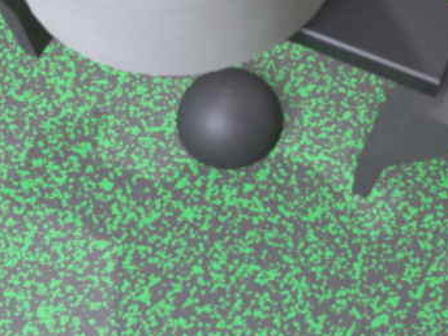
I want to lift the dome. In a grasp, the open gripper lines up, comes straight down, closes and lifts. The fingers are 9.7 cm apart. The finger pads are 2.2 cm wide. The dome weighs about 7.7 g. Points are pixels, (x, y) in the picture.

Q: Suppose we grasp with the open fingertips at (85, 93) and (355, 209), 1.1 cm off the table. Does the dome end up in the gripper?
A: No.
